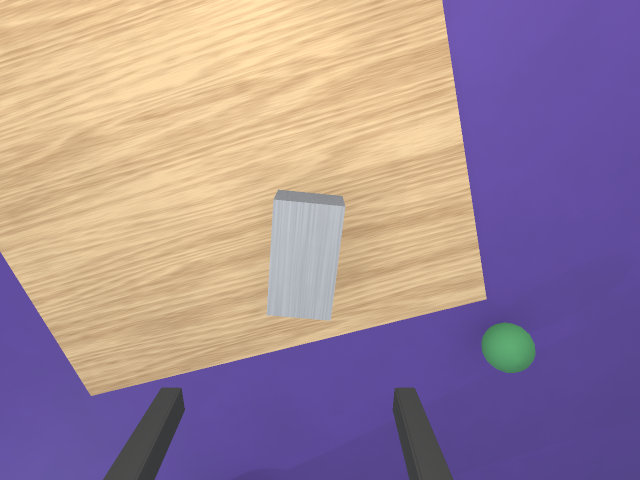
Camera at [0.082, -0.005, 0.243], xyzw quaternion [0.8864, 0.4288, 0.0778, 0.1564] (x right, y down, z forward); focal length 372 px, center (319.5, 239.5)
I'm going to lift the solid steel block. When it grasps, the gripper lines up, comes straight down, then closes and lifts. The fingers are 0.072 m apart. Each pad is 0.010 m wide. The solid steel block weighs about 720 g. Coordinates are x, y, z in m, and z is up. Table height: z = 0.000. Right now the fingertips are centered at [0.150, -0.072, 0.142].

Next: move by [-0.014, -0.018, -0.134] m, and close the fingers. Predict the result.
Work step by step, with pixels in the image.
Open fingertips: [217, 252] and [323, 252]
Their height above the table: 0.008 m
Way in: a finger hits the solid steel block at [324, 256].
Answer: A finger hits the solid steel block on the way in.

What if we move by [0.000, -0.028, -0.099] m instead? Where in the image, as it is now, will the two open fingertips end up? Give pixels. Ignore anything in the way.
[206, 300] and [325, 300]

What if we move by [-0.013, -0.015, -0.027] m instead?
[156, 348] and [332, 349]

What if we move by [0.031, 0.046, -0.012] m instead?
[343, 364] and [537, 364]

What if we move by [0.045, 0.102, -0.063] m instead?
[448, 253] and [598, 254]
